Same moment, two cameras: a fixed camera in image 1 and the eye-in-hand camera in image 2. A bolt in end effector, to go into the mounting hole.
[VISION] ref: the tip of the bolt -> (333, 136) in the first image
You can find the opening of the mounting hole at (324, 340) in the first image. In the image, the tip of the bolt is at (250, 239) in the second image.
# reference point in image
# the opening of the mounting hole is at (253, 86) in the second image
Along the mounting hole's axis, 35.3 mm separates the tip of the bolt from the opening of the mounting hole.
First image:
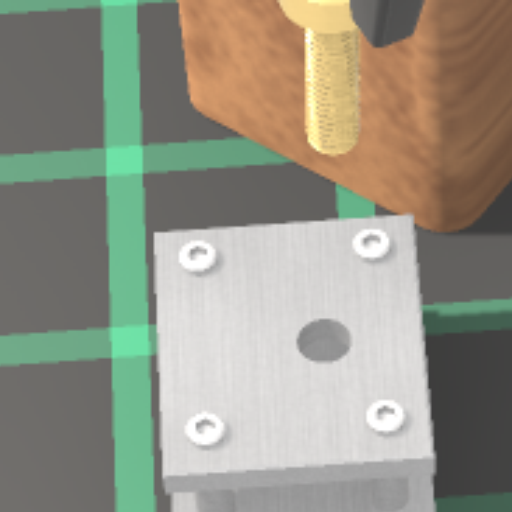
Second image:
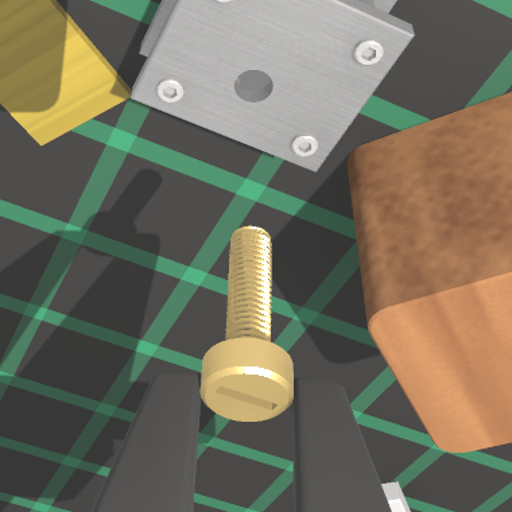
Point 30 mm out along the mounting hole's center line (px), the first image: (311, 176)
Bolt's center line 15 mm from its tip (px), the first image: (331, 41)
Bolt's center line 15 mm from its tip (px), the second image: (248, 321)
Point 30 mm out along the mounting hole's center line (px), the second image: (252, 200)
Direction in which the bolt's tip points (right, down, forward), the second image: [0.07, -0.67, 0.74]
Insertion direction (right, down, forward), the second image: [0.06, -0.64, 0.76]
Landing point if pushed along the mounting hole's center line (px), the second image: (252, 100)
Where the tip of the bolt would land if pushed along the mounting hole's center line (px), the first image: (345, 332)
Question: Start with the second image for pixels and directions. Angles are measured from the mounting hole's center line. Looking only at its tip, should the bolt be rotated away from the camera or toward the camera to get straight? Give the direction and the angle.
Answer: Away from the camera, 2°
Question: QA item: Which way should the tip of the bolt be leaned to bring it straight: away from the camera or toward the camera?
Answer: The tip should be leaned 2° away from the camera.
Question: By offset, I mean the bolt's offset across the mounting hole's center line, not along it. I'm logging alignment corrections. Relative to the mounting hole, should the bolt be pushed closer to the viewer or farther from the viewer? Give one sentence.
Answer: It should be pushed closer to the viewer.
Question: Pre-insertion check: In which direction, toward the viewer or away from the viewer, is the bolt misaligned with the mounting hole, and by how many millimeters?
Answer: Away from the viewer, 2.9 mm
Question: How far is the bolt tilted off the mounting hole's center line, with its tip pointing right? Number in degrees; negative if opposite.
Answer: +1
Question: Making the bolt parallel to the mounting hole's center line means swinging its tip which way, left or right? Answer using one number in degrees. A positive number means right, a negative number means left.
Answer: -1
